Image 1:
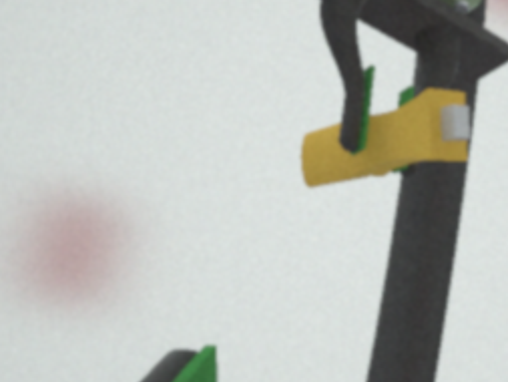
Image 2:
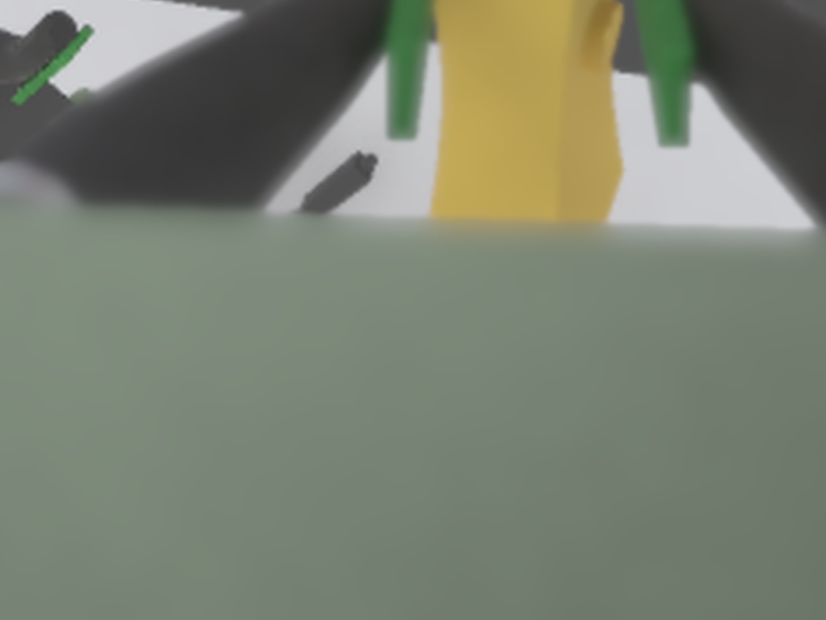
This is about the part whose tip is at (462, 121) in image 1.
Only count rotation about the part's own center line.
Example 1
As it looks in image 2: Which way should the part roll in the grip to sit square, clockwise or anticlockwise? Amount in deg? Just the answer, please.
19° anticlockwise
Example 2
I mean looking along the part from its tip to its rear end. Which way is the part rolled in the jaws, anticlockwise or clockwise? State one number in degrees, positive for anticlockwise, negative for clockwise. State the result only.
19
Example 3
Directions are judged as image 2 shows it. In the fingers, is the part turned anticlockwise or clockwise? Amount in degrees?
19° clockwise
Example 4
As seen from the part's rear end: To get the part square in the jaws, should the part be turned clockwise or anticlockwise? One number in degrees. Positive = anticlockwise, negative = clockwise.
19
